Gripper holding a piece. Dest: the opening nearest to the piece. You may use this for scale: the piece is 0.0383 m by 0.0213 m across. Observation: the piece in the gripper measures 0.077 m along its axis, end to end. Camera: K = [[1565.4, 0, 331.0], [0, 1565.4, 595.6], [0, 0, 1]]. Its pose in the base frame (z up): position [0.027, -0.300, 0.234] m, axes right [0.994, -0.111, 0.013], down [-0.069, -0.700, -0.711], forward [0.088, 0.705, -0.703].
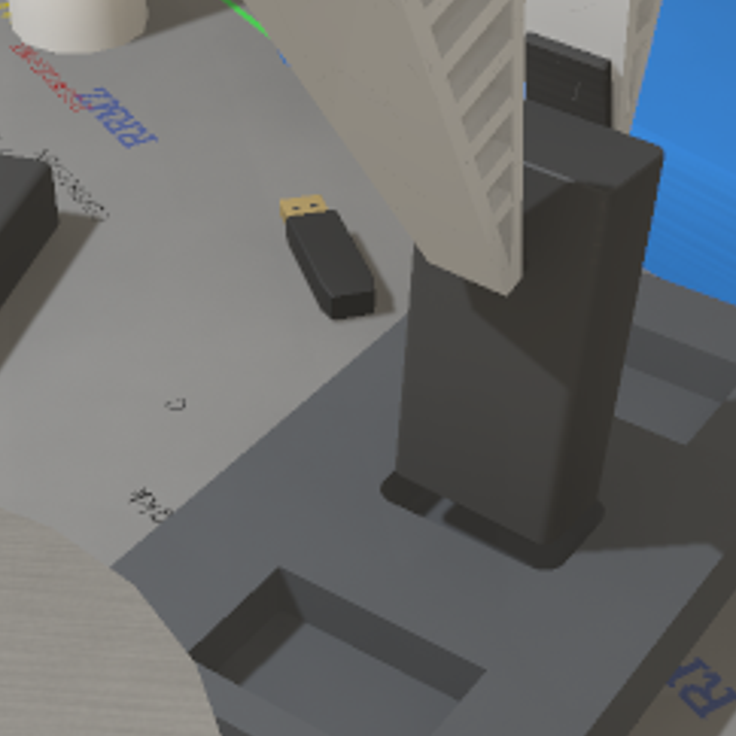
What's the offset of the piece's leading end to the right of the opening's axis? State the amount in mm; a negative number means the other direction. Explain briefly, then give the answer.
Leading end at (495, 484), opening at (492, 499)
Gap along the axis ≈ 2.0 mm
Pushed straight in, it lands at (494, 491)
Its miss has a component of 1.4 px right
Scale that way ≈ 4.88 px/mm
Offset = 1.4 / 4.88 = 0.3 mm
Final answer: 0.3
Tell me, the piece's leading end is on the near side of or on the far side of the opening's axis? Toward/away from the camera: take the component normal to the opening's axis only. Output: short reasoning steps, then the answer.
Leading end at (495, 484), opening at (492, 499)
Gap along the axis ≈ 2.0 mm
Pushed straight in, it lands at (494, 491)
Its miss has a component of 8.2 px to the far side
Scale that way ≈ 3.17 px/mm
Offset = 8.2 / 3.17 = 2.6 mm
Final answer: far side
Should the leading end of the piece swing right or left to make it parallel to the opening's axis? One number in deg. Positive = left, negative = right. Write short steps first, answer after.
Leading end at (495, 484)
50 mm back along its center line: (524, 271)
If it were straight, that would be at (519, 276)
The difference has a component of 5.2 px right
At about 5.47 px/mm, that's 5.2 / 5.47 = 1.0 mm
Its back end leans asin(1.0 / 50) = 1° that way, so its leading end points left
Final answer: -1
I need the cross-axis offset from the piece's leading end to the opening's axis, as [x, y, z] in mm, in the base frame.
[-0.9, -2.4, 0.0]
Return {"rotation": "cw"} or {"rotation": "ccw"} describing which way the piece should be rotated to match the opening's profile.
{"rotation": "ccw"}
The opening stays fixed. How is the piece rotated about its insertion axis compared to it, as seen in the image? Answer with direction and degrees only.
clockwise 2 degrees
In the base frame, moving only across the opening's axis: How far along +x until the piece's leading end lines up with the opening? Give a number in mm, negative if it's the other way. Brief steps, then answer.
Move right ≈ -0.3 mm, along [0.97, -0.26, 0.00]
Move to the far side ≈ -2.6 mm, along [0.26, 0.97, 0.00]
x: -0.3 × 0.97 + -2.6 × 0.26 = -1.0 mm
Final answer: -1.0
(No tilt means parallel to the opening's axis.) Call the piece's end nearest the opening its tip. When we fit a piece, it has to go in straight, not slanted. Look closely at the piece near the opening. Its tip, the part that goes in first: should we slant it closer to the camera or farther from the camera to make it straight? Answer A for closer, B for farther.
B
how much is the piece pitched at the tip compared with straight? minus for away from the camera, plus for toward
+2°
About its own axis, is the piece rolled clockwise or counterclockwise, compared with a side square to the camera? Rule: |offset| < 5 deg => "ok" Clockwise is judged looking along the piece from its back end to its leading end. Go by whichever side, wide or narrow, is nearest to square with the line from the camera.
clockwise
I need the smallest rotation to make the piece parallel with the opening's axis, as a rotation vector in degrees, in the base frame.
[2, -2, 0]
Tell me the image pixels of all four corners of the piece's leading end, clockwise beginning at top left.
(392, 471), (448, 426), (599, 497), (546, 547)
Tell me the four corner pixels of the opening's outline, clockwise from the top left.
(370, 493), (437, 429), (614, 506), (552, 577)
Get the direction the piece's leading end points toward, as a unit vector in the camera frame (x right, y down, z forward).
[-0.04, 0.73, 0.68]
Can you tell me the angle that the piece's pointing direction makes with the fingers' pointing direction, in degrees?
22
